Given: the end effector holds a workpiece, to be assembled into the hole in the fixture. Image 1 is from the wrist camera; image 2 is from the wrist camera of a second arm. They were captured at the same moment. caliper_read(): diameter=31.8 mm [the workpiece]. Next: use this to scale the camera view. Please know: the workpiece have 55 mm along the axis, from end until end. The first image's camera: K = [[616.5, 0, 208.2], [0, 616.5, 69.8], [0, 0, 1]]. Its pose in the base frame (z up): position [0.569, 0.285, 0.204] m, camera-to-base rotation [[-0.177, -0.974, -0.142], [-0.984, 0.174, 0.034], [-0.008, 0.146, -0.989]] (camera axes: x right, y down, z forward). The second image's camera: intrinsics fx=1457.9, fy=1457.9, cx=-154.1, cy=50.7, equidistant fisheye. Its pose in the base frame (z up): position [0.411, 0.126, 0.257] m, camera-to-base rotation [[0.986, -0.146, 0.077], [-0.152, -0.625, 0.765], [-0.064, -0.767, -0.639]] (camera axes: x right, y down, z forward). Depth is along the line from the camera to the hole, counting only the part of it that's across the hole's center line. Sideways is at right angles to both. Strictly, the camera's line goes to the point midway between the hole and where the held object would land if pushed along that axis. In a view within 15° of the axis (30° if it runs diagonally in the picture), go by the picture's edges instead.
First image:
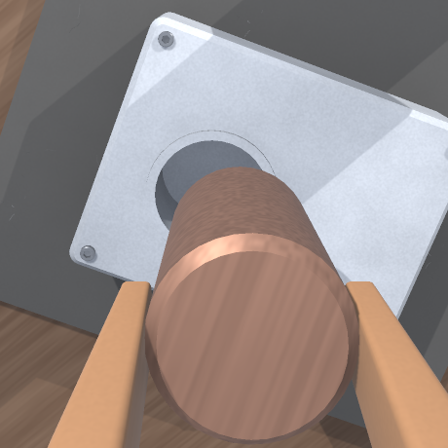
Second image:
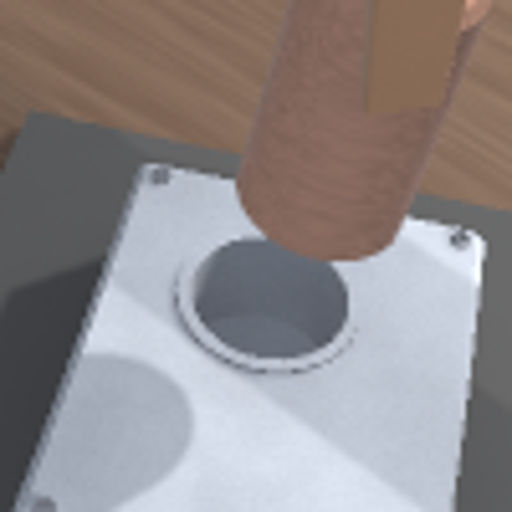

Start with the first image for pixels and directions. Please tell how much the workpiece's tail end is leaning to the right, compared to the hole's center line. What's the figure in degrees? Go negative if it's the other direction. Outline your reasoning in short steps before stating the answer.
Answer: Tip at (239, 232)
50 mm back along its center line: (250, 331)
If it were straight, that would be at (252, 366)
The difference has a component of 1.0 px to the left
At about 6.58 px/mm, that's 1.0 / 6.58 = 0.2 mm
Its tail end leans asin(0.2 / 50) = 0° that way
Final answer: 0
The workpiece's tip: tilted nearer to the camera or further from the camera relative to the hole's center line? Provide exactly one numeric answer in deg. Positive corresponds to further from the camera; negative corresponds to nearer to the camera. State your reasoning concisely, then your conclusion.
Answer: Tip at (239, 232)
50 mm back along its center line: (250, 331)
If it were straight, that would be at (252, 366)
The difference has a component of 33.4 px nearer to the camera
At about 6.07 px/mm, that's 33.4 / 6.07 = 5.5 mm
Its tail end leans asin(5.5 / 50) = 6° that way, so its tip points further from the camera
Final answer: +6
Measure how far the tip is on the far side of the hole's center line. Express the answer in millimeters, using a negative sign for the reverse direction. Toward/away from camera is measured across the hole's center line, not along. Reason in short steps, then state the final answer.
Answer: The first image: tip at (239, 232), hole at (211, 195)
The second image: tip at (317, 205), hole at (270, 296)
Let g be the gap along the axis, d the offset away from the first image's camera, and s the offset to the right in the first image
s ≈ 6.7 mm
In the first image it looks 8.4 mm out along the axis: 0.34 g + 0.94 d - 0.05 s = 8.4
In the second image it looks 17.9 mm out along the axis: 0.66 g - 0.28 d - 0.69 s = 17.9
Solving: g = 33.0 mm, d = -2.6 mm
Final answer: -2.6
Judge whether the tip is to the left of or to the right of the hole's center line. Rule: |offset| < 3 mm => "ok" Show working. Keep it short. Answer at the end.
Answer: Tip at (239, 232), hole at (211, 195)
Gap along the axis ≈ 32.8 mm
Pushed straight in, it lands at (234, 186)
Its miss has a component of 23.6 px to the right
Scale that way ≈ 3.5 px/mm
Offset = 23.6 / 3.5 = 6.7 mm
Final answer: Right
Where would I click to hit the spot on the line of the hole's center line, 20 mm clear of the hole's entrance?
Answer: (211, 222)
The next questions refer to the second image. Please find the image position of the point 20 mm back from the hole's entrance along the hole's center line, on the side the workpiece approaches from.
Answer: (285, 227)
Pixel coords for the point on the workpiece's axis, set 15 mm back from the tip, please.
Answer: (339, 144)
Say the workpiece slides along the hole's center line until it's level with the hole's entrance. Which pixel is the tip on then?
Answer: (290, 320)
